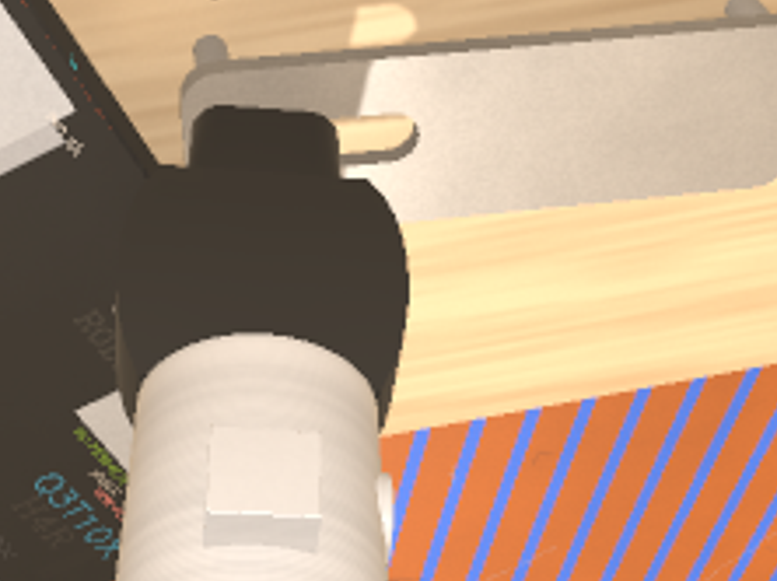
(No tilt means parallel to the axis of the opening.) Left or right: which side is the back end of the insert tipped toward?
Left
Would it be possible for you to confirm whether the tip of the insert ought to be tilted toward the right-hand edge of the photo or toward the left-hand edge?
It ought to be tilted toward the left-hand edge.
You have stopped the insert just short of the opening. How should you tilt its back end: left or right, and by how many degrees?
Right, 9°
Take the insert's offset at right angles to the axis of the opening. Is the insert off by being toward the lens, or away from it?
Toward the lens, 7.4 mm.
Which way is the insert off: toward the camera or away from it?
Toward the camera, 7.4 mm.
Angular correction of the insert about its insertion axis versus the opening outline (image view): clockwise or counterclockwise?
counterclockwise
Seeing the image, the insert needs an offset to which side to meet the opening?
The right
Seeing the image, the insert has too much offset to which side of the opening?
The left
